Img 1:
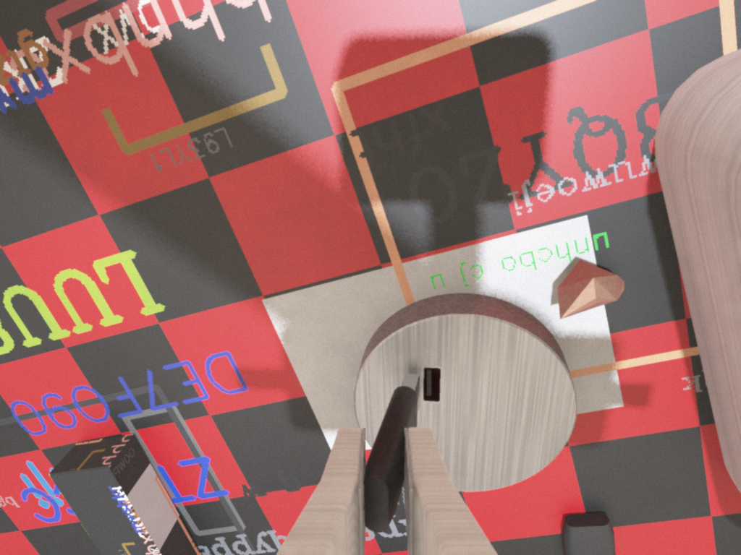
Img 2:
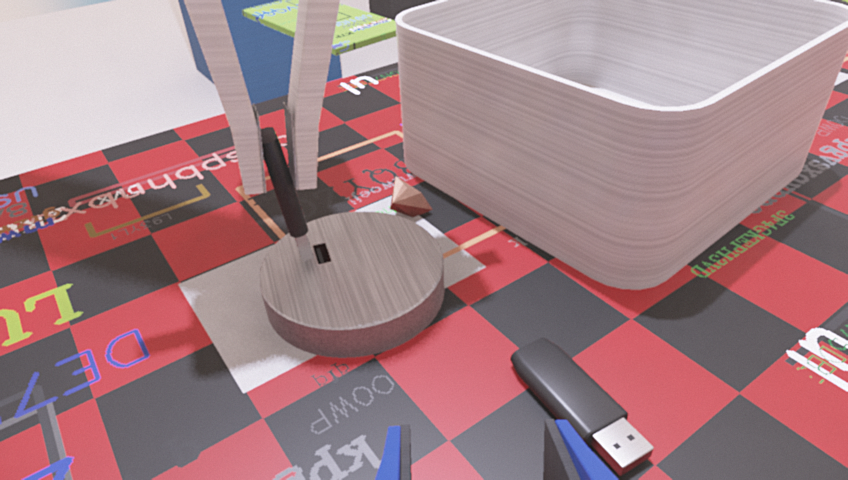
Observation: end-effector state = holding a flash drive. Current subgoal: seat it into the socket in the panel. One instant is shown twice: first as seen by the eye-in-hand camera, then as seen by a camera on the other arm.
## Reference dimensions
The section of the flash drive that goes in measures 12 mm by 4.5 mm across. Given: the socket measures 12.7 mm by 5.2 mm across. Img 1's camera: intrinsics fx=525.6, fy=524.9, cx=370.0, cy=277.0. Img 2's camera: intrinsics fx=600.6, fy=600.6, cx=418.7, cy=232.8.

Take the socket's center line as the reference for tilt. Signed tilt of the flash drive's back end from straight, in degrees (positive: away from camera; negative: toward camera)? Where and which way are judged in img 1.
-4.9°

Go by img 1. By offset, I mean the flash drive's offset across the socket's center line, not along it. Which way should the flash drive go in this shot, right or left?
It should go right.

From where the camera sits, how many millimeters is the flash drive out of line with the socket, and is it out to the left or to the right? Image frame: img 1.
5.8 mm, to the left

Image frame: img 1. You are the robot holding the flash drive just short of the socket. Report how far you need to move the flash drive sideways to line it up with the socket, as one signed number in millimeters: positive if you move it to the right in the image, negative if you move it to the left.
+5.8 mm

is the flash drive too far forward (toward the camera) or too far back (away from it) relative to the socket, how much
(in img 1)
too far back, 0.9 mm

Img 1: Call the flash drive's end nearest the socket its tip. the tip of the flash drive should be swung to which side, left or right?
left

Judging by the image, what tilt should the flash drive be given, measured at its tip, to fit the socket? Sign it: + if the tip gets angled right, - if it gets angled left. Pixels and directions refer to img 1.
-6.2°
